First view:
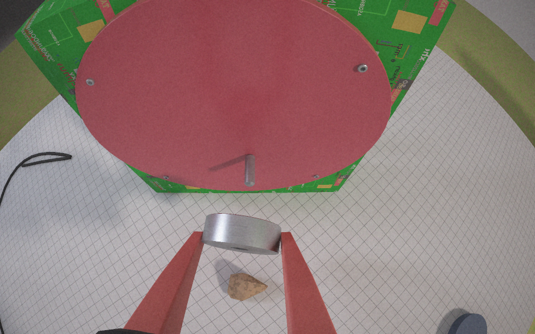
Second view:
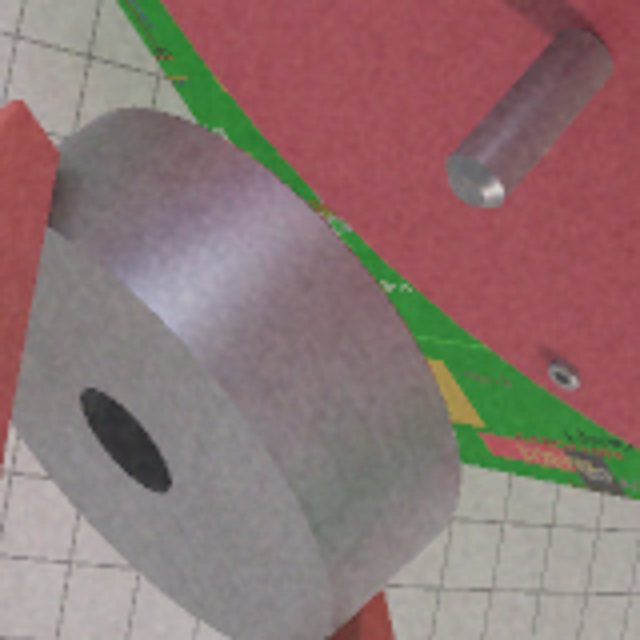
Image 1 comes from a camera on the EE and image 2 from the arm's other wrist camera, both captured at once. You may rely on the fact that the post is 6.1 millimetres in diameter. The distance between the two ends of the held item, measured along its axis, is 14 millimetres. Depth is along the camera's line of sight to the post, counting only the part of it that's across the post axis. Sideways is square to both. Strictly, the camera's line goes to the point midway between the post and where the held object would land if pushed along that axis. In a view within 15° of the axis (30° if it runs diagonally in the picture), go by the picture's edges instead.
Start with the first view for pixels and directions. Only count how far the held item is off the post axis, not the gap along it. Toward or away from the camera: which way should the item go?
Toward the camera

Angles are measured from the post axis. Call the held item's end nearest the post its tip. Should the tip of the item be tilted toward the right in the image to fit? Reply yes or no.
no

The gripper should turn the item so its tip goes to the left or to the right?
So the tip goes to the left.

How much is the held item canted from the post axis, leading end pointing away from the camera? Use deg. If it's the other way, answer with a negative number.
-1
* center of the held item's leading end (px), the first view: [243, 223]
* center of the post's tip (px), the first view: [249, 185]
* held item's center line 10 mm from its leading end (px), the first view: [240, 241]
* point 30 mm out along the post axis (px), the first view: [248, 236]
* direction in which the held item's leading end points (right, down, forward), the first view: [0.13, -0.91, 0.40]
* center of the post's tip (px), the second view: [466, 190]
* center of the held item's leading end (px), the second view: [256, 334]
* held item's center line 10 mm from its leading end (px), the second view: [166, 408]
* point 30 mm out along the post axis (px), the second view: [242, 441]
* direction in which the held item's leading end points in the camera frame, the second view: [0.68, -0.46, 0.57]
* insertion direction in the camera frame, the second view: [0.61, -0.58, 0.54]
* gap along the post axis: 22.0 mm
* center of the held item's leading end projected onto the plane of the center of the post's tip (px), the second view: [418, 159]
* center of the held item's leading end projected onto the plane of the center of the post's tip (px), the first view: [244, 187]
